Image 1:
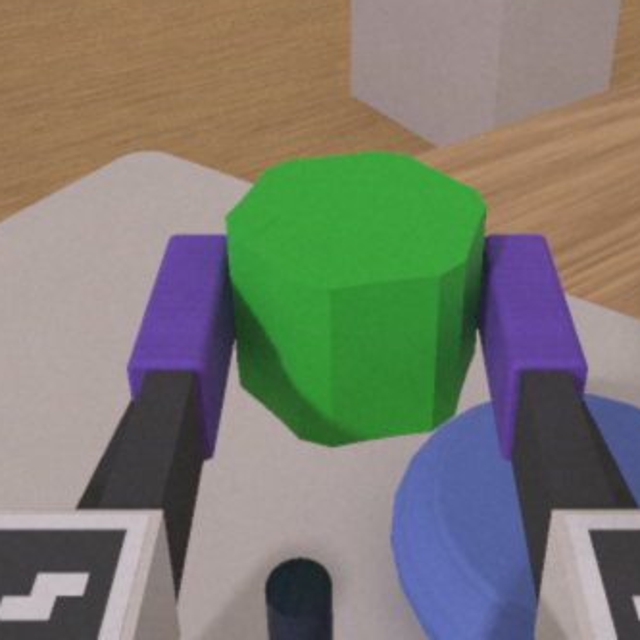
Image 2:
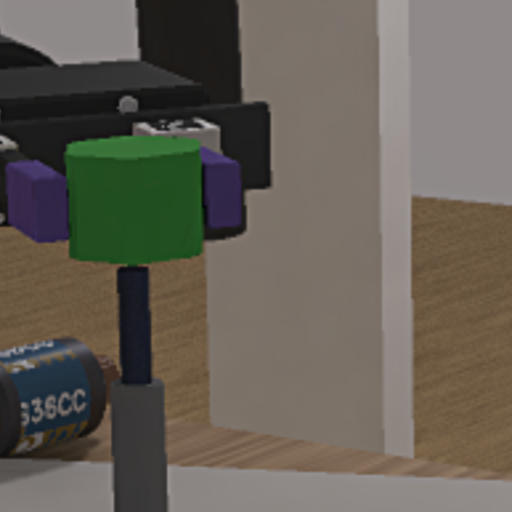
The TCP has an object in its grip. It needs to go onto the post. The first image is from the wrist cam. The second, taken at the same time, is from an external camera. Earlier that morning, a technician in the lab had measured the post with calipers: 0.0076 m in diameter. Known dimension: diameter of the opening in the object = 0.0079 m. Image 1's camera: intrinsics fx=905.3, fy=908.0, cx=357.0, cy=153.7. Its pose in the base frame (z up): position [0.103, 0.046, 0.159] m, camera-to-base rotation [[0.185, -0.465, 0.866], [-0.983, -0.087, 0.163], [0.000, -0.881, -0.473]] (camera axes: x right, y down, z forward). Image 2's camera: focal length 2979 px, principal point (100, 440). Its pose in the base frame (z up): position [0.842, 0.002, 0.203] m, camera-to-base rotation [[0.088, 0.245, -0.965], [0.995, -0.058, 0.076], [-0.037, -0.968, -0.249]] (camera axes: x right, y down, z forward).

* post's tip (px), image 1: (298, 586)
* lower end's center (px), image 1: (357, 360)
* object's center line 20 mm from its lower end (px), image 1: (357, 233)
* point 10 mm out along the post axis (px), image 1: (295, 525)
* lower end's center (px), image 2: (136, 251)
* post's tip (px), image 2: (132, 268)
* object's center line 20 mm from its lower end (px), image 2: (133, 161)
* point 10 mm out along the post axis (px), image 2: (131, 225)
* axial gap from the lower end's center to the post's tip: 9.4 mm
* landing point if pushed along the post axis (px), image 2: (138, 292)
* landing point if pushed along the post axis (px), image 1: (357, 413)

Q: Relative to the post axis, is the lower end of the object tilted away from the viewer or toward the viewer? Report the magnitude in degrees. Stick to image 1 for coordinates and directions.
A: 0.0 deg

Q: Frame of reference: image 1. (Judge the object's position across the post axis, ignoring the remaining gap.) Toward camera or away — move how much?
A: 26.5 mm toward the camera.

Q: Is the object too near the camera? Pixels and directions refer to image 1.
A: No

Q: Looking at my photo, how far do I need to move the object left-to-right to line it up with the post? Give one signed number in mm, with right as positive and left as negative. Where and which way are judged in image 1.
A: -7.7 mm
